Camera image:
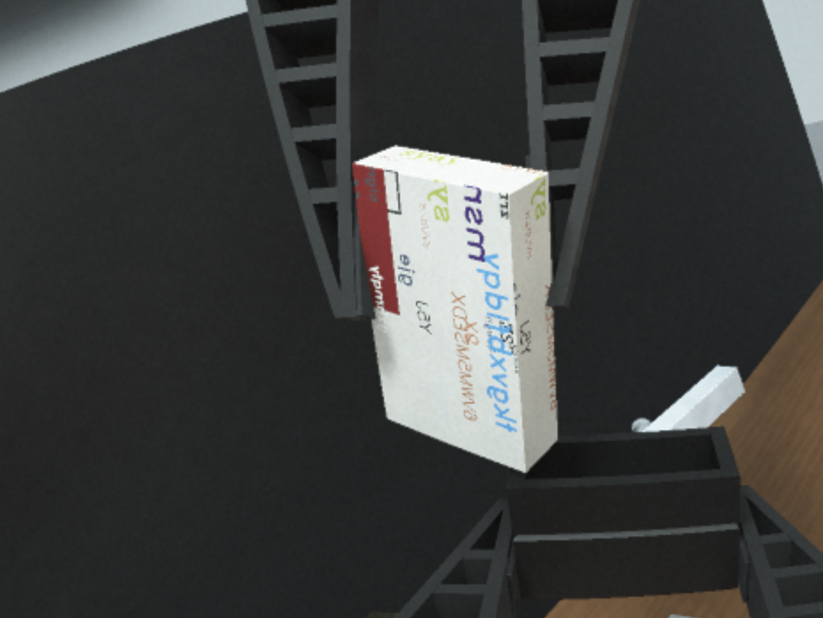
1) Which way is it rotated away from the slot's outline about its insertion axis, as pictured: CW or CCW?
CW

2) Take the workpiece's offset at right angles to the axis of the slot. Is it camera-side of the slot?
No.

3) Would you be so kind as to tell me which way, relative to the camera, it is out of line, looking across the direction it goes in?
Away from the camera

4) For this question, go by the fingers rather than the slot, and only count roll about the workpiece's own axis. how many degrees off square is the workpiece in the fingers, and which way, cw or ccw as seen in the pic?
29° cw

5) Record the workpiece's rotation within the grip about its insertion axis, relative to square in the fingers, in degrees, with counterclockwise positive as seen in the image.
-29°

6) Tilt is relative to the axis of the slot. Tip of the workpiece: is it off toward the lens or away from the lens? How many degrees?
Away from the lens, 11°

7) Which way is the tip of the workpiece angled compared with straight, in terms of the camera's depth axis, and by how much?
Away from the camera, 11°

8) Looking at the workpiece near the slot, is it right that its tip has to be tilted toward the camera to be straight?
Yes

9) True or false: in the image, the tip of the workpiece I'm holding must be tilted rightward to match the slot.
True

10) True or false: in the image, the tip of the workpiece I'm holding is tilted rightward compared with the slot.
False

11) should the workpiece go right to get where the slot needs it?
yes

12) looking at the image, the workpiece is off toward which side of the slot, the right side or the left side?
the left side
